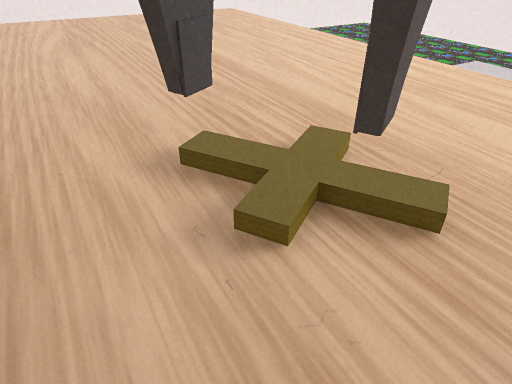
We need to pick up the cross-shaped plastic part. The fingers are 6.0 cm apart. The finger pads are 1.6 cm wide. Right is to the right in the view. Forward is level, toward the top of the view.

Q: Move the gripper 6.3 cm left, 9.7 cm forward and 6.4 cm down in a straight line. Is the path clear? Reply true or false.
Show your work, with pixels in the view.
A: Path of the gripper's tip: (272, 105) to (168, 146)
Height above the table: 5.4 cm to -0.9 cm
After 9.2 cm, a finger hits the cross-shaped plastic part at (225, 157).
Answer: false
